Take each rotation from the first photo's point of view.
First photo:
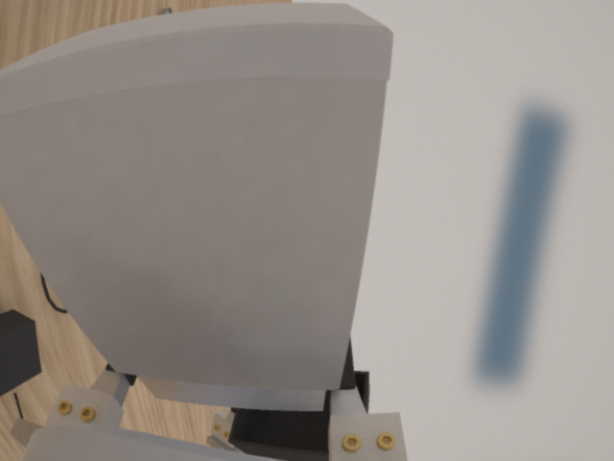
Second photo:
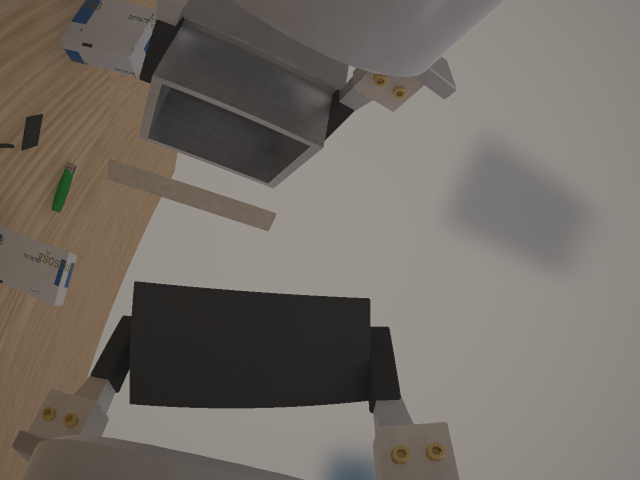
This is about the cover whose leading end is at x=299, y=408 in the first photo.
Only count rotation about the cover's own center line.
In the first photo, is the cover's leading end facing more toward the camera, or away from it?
toward

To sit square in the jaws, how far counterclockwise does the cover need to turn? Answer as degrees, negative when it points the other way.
-24

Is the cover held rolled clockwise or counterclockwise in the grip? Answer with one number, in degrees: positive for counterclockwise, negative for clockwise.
24
